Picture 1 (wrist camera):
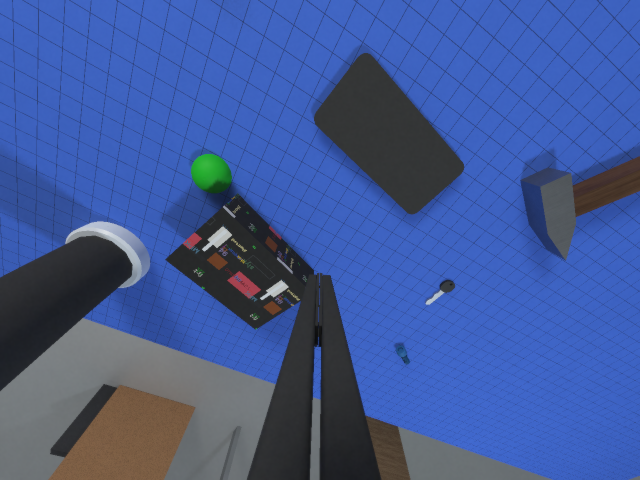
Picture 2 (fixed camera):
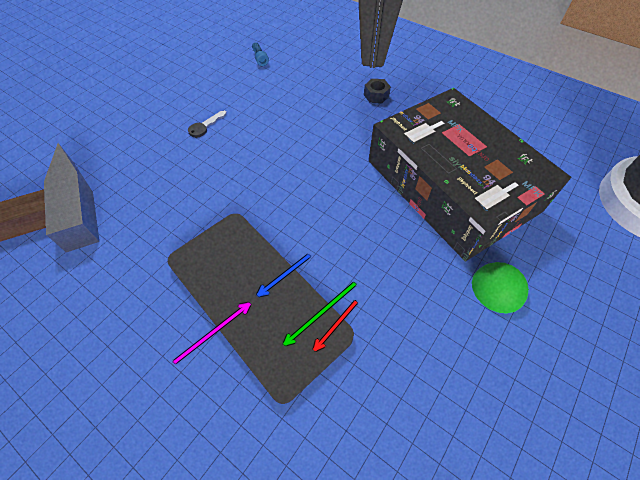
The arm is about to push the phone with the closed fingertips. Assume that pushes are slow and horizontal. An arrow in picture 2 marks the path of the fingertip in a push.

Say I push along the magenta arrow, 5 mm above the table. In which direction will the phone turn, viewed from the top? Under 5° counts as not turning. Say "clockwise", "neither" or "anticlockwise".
neither
